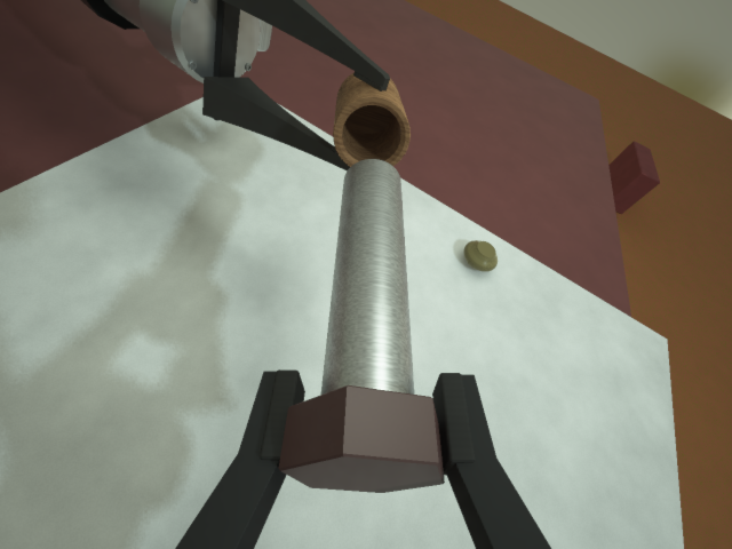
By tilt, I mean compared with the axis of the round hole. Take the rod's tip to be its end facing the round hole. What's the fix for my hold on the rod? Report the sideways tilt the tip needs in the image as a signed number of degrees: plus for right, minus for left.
-4.0°

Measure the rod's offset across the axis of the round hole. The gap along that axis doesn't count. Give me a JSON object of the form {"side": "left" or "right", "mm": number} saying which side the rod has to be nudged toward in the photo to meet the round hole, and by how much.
{"side": "right", "mm": 1.9}

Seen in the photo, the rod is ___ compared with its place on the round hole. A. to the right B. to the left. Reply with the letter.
B

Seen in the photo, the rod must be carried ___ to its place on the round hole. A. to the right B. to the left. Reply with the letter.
A

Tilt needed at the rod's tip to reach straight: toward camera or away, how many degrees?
Away, 8.4°

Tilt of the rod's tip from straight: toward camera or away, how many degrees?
Toward, 8.4°

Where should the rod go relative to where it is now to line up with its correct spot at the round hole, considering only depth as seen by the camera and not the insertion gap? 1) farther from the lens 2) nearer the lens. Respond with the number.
2

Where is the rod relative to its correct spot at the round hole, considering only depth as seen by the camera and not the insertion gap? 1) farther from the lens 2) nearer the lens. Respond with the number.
1

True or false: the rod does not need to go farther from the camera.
True
